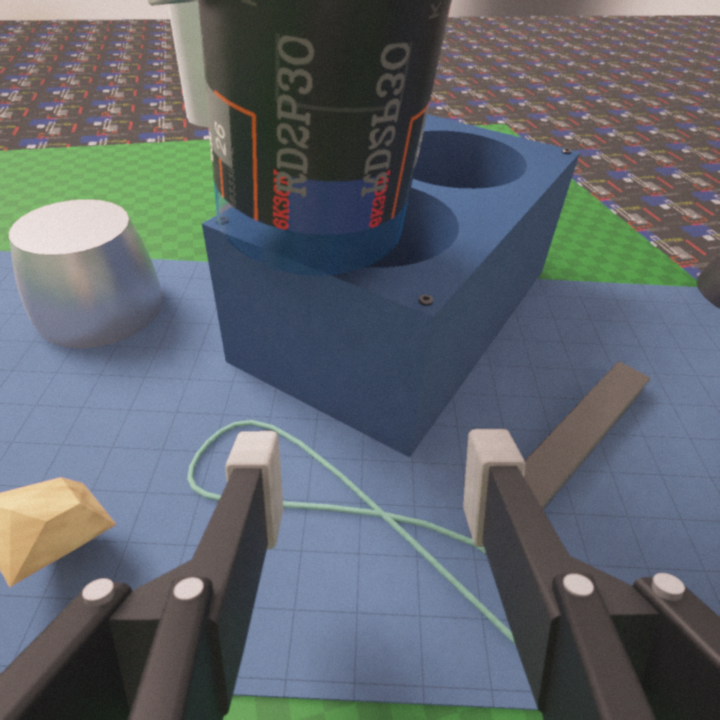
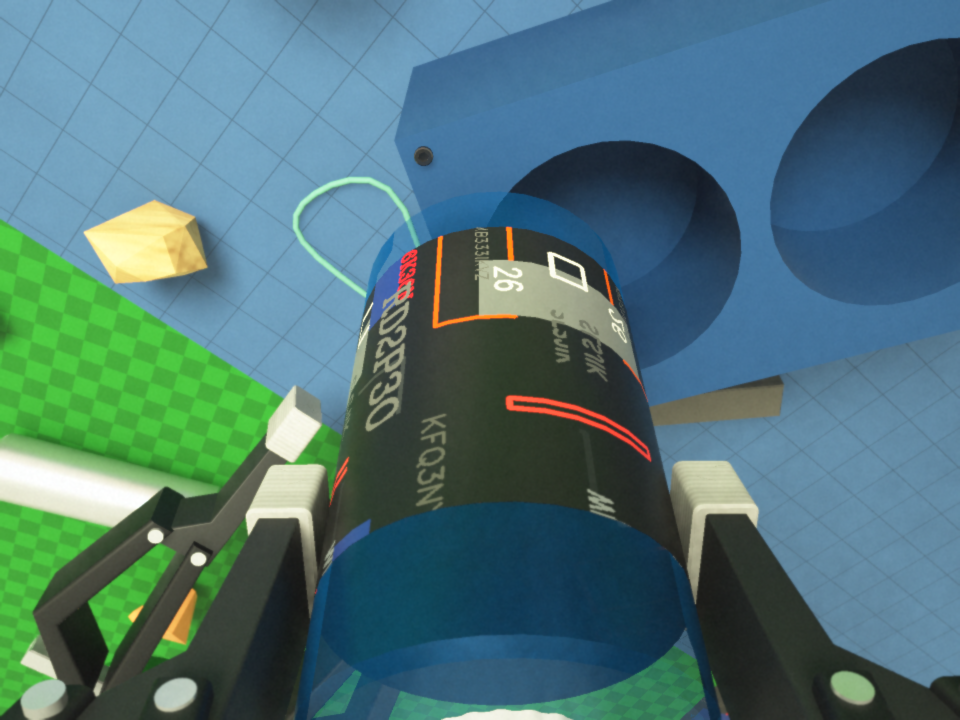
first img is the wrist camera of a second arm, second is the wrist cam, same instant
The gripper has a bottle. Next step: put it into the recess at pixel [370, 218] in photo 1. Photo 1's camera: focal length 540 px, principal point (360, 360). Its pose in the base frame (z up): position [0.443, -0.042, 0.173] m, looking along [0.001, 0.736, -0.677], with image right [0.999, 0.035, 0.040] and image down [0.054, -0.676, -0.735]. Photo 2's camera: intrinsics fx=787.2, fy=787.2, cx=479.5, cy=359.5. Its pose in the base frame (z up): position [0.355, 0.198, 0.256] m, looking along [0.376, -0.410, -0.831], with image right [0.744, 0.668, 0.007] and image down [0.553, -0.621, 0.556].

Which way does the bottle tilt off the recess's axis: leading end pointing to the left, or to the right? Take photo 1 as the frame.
left
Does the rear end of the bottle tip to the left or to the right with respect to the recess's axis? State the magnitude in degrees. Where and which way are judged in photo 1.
4.8 degrees right
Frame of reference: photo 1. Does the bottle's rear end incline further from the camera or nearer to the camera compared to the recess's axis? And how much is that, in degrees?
6.0 degrees nearer
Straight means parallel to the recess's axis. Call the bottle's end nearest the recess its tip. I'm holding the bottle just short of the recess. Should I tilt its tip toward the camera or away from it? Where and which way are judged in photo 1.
Toward the camera.
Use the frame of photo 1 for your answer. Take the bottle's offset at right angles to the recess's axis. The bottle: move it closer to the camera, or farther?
Farther
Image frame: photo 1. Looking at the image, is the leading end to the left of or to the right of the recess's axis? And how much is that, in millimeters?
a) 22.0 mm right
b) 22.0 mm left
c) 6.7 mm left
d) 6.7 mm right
b
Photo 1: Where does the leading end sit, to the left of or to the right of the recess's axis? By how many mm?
22.0 mm left
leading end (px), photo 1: (310, 219)
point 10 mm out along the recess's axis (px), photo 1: (372, 194)
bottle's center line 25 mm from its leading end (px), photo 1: (315, 151)
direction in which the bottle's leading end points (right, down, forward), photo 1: [-0.12, 0.66, 0.74]
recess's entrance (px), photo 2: (608, 269)
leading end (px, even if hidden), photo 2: (493, 298)
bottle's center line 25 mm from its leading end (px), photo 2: (495, 363)
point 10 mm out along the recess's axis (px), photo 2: (614, 287)
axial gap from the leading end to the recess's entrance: 10.4 mm
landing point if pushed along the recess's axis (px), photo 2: (492, 279)
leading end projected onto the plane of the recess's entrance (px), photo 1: (311, 246)
